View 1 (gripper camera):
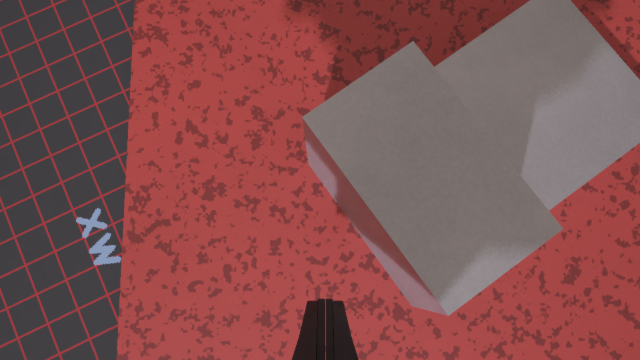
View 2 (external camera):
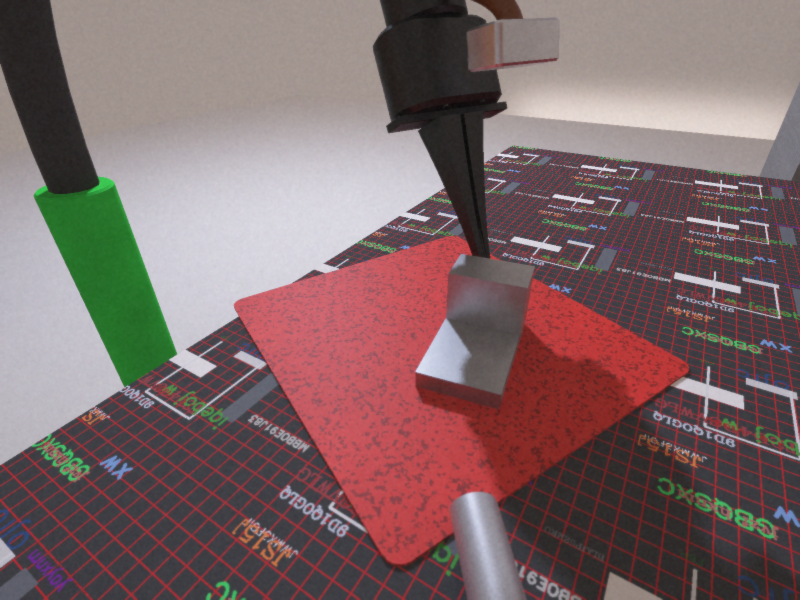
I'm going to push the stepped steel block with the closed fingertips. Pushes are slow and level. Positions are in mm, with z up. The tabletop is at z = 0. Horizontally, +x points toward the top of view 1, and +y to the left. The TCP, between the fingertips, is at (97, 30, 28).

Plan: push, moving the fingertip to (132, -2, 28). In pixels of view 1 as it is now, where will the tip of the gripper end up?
(445, 177)

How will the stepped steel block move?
It slides along with almost no turn.
